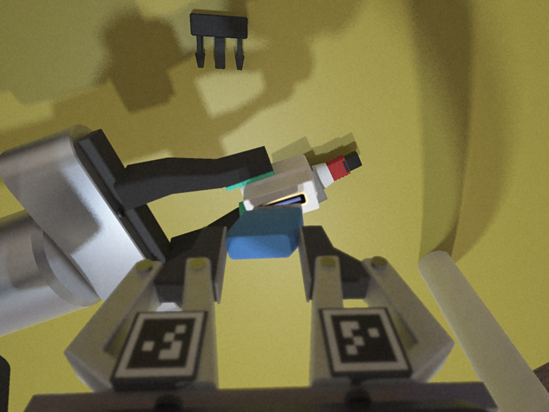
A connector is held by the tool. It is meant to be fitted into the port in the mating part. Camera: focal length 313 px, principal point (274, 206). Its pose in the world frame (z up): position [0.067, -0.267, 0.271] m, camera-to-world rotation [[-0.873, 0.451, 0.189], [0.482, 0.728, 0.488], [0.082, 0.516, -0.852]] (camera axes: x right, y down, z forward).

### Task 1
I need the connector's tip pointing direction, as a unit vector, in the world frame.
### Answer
[-0.13, 0.31, -0.94]

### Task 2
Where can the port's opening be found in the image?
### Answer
(282, 204)

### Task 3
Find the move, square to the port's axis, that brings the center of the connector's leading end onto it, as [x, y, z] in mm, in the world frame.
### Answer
[-2.0, 1.4, 0.0]

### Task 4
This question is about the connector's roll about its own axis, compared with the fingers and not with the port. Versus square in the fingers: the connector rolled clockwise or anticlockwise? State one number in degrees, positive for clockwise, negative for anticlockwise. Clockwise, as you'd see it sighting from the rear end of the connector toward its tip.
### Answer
-8

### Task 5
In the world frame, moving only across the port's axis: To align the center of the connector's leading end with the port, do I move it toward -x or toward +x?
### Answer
-x

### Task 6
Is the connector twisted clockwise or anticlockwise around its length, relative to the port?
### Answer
Clockwise

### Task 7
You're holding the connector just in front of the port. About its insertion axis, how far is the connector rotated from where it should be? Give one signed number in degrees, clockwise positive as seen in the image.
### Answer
+8°

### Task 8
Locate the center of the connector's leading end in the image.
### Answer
(277, 210)

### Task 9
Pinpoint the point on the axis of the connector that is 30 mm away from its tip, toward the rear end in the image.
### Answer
(262, 238)

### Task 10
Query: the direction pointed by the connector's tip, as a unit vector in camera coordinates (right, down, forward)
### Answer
[0.19, -0.32, 0.93]

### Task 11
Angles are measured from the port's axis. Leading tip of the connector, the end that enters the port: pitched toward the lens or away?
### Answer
Away

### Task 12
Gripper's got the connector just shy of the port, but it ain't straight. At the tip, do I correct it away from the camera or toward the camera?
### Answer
Toward

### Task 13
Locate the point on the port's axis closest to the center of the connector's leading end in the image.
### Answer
(283, 210)

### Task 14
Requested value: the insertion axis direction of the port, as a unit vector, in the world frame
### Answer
[0.00, 0.02, -1.00]

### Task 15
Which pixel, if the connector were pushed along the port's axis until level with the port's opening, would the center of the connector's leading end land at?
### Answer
(276, 204)

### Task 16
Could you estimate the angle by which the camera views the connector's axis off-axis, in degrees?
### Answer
22 deg

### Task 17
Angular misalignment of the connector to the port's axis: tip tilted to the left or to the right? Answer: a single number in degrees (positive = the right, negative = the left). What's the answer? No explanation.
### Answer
+13

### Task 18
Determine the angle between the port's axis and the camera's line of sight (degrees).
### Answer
30 deg
